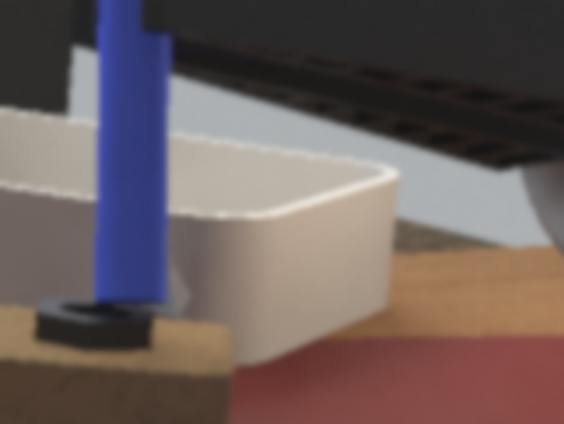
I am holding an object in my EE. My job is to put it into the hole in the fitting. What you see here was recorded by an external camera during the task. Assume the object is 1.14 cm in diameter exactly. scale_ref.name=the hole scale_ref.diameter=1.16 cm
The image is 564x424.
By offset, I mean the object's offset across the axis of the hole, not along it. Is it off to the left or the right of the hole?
right
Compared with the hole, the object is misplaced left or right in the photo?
Right
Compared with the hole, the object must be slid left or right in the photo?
Left
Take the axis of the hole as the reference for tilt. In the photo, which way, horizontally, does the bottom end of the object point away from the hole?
Right
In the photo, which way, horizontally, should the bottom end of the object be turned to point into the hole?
Left
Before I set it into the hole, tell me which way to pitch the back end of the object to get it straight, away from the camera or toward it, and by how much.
Toward the camera by 16°
